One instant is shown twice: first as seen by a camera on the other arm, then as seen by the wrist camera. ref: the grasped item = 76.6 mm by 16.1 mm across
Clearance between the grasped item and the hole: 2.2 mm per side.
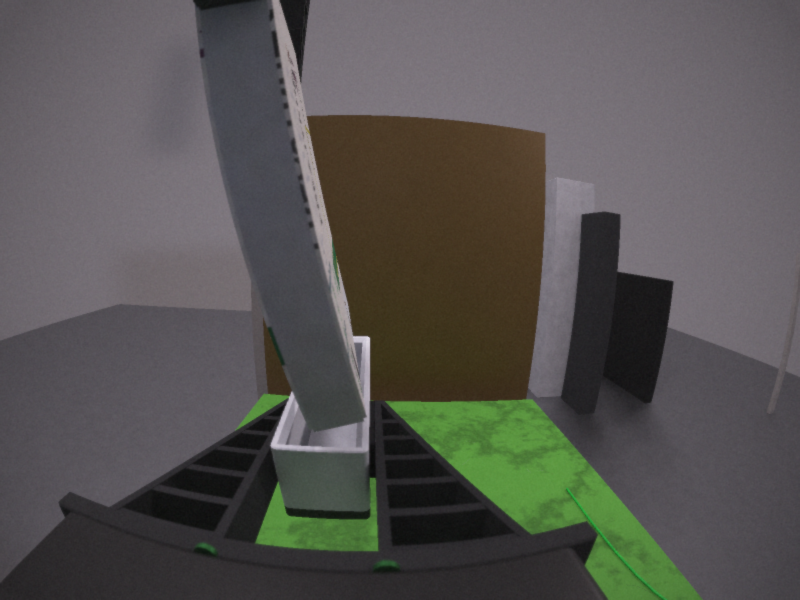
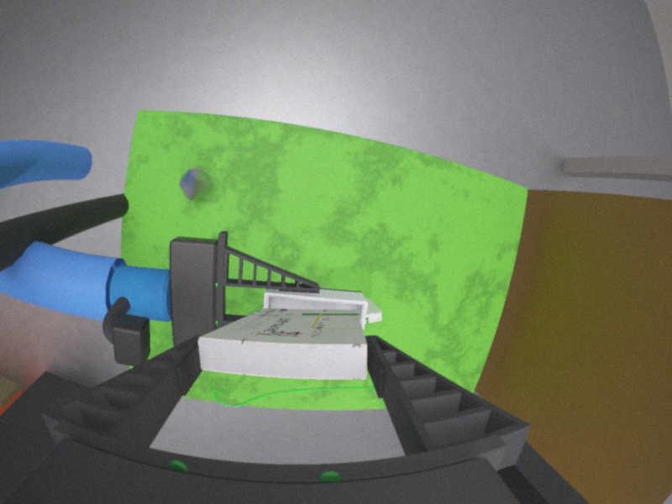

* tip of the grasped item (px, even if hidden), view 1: (333,354)
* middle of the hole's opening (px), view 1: (333,377)
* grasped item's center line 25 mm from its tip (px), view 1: (315,291)
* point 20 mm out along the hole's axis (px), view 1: (331,328)
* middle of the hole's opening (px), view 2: (315,312)
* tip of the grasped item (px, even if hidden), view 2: (310,318)
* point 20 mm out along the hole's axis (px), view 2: (315,322)
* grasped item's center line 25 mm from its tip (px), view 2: (306,324)
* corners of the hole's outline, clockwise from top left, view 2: (268,296), (363,305), (360,327), (267,319)
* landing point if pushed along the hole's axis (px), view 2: (310,313)
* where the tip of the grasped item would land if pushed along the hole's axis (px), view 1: (335,382)

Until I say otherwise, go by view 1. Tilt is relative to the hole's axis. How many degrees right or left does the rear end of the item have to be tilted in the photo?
13° right.

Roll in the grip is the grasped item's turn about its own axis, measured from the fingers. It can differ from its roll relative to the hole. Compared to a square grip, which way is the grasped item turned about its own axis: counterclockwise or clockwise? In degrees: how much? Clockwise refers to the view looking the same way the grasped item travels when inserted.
1 degree clockwise

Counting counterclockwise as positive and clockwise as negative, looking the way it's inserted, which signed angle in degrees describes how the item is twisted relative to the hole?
7°

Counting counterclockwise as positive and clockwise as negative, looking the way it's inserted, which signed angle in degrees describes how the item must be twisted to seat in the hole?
-7°

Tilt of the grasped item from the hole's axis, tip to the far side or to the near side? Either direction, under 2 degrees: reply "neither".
far side

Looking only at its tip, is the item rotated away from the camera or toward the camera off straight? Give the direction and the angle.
Away from the camera, 7°

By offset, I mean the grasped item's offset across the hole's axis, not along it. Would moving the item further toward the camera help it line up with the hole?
No

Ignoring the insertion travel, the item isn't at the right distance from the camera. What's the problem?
It's too close to the camera.

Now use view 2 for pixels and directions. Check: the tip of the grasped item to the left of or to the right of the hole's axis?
left

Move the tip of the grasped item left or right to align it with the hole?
right

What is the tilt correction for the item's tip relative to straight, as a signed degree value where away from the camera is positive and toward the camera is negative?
-13°
